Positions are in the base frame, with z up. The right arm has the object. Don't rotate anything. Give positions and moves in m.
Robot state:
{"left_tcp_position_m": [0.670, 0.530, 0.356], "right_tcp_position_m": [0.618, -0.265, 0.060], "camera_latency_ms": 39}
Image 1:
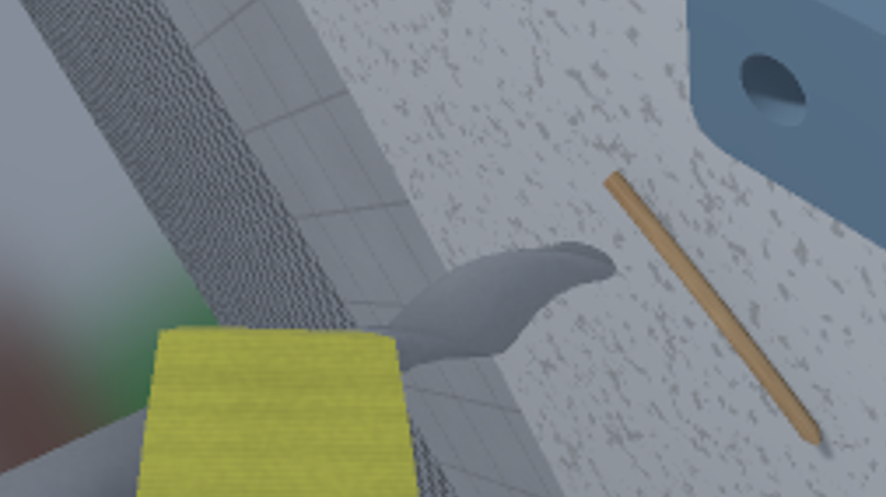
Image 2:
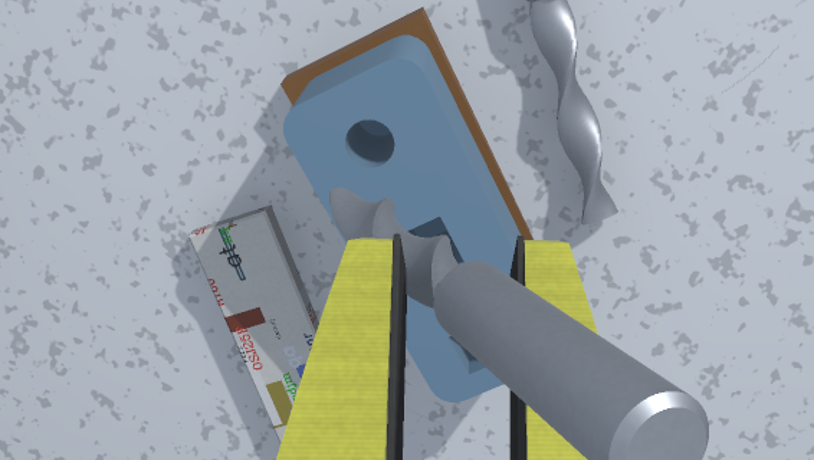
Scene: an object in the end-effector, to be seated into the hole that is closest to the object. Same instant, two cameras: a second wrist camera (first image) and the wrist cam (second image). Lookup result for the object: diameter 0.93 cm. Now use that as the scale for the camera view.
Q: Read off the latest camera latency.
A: 39 ms
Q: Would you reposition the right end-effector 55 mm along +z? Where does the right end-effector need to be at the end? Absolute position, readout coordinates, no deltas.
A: [0.618, -0.265, 0.115]
